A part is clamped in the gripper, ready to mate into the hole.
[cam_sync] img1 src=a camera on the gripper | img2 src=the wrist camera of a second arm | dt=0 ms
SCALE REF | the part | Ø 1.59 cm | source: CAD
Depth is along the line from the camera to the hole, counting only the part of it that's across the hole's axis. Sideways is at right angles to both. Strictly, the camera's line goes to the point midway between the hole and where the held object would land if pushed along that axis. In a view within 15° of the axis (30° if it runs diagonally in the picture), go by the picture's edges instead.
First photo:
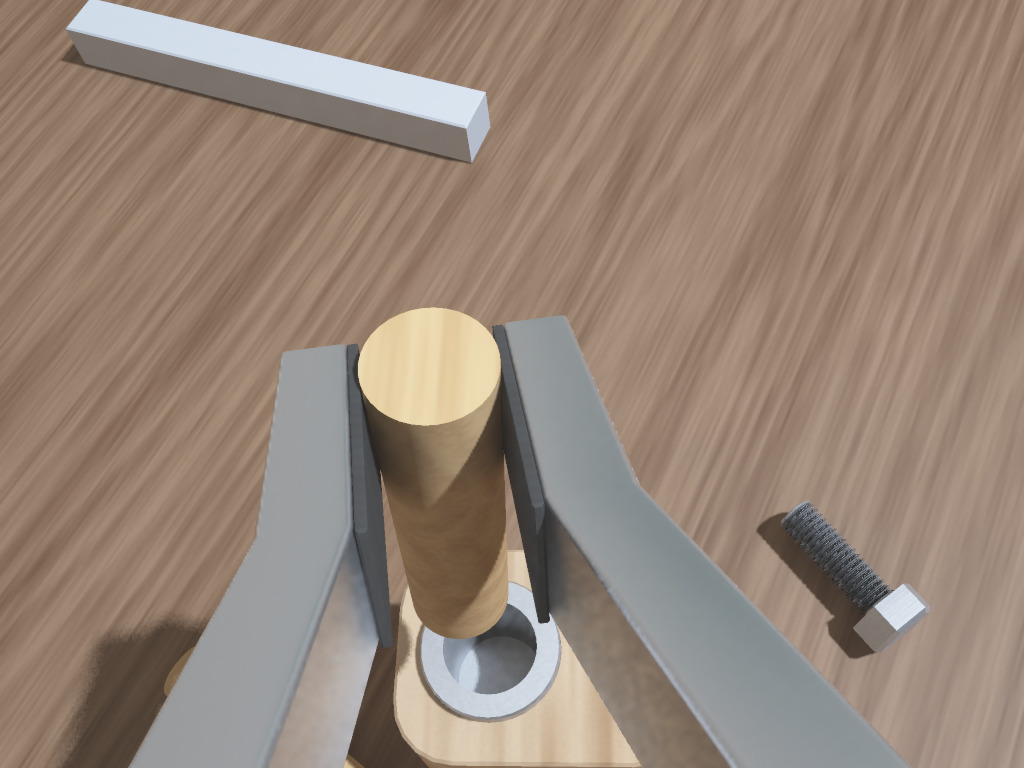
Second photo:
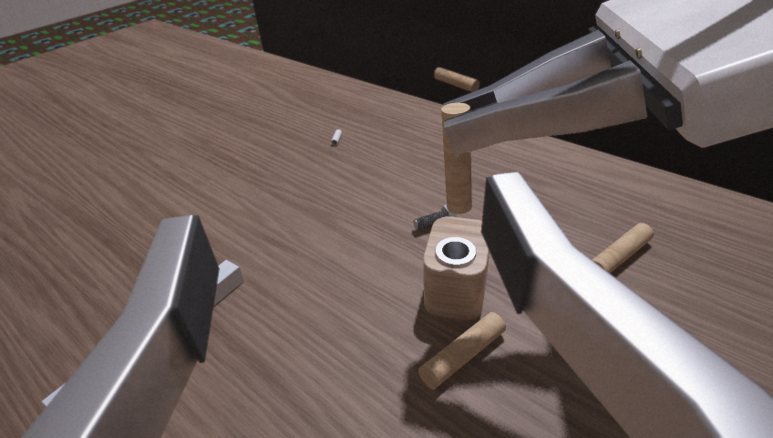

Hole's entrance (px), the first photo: [489, 646]
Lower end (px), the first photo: [460, 592]
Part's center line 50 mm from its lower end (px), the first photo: [439, 438]
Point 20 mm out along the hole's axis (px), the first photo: [479, 616]
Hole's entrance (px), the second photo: [455, 250]
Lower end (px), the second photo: [459, 206]
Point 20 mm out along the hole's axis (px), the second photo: [456, 228]
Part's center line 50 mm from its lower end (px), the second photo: [456, 134]
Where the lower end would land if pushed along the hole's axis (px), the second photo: [457, 251]
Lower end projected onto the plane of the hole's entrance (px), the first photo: [483, 653]
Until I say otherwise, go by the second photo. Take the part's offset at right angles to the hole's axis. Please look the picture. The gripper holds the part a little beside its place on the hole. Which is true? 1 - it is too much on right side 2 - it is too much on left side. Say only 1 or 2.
1
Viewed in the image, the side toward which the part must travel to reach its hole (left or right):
Left
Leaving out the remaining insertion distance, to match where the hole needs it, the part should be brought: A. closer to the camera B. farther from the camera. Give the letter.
B
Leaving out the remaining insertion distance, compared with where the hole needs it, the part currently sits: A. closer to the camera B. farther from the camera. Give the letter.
A
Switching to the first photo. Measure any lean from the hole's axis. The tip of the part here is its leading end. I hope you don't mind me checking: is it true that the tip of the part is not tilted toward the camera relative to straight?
No
